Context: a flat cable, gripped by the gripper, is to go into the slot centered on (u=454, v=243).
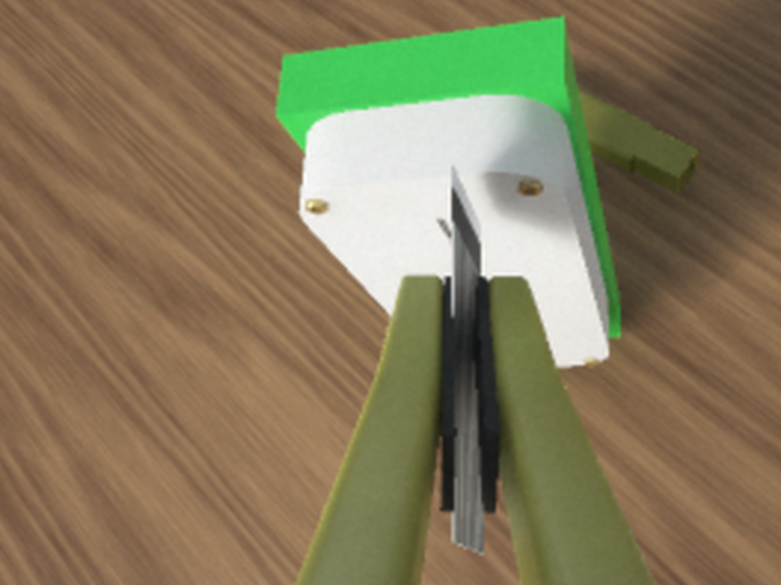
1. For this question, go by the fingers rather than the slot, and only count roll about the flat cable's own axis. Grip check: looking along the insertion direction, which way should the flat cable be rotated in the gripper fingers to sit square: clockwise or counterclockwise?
Clockwise
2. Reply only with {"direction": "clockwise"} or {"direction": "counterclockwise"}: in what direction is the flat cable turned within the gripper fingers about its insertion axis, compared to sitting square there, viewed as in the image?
{"direction": "counterclockwise"}
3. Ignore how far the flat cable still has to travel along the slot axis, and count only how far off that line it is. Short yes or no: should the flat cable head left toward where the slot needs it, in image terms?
Yes
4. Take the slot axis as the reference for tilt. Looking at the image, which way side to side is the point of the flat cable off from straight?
Left
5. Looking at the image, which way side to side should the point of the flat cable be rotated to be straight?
Right
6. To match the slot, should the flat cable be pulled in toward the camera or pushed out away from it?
Pushed out
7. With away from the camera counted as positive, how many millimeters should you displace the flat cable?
25.5 mm
